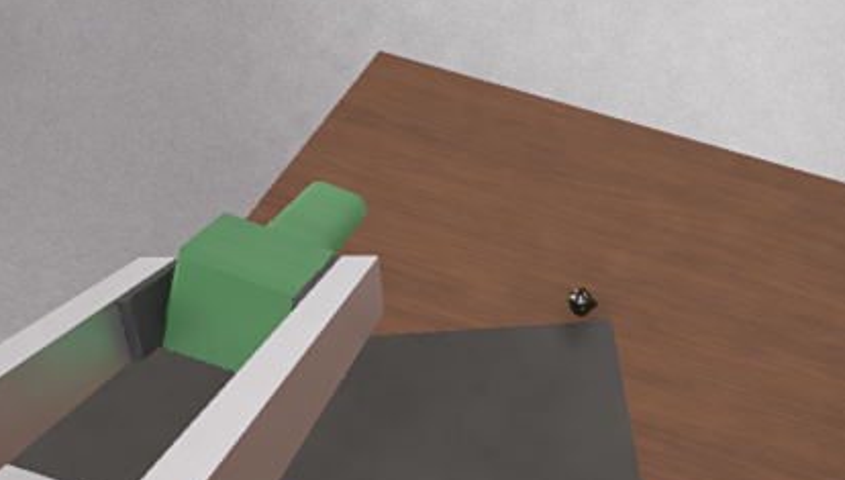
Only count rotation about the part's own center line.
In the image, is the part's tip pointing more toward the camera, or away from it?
away
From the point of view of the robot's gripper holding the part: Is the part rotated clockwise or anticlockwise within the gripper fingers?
clockwise
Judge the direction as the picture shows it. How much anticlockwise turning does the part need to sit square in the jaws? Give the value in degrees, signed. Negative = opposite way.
23
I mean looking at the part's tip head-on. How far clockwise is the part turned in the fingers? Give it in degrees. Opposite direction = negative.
-23
